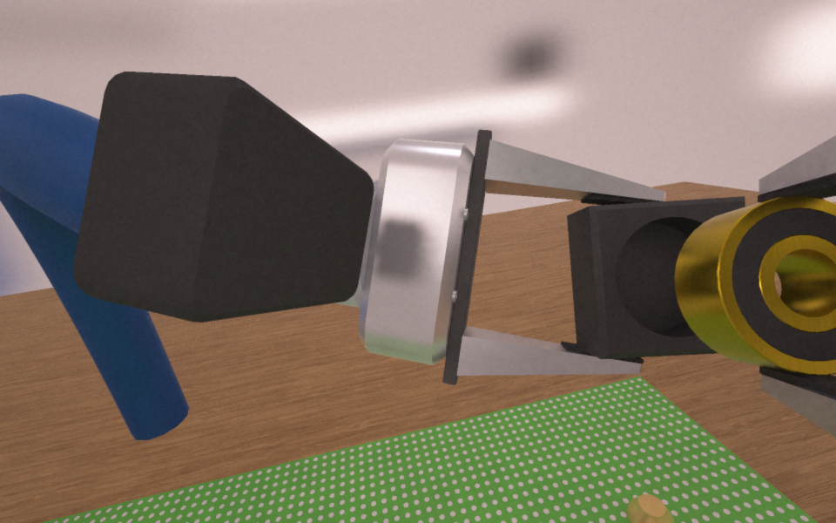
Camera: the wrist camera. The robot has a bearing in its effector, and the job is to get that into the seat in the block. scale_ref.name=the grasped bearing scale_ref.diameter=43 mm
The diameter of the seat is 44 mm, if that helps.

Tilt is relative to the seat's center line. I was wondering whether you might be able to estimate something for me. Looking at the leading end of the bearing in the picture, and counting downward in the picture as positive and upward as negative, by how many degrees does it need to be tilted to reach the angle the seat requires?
-4°
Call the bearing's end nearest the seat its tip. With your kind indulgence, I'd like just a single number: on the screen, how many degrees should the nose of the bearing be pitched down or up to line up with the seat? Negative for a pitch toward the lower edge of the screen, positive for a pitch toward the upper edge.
+4°
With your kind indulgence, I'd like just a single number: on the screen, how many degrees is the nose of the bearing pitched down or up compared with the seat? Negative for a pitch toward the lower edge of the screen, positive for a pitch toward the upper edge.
-4°
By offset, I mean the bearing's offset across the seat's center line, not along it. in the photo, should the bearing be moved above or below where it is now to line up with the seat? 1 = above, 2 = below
1
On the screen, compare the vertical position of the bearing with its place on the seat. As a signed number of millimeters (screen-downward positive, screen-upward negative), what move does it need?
-2.4 mm
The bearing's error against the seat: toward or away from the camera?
Away
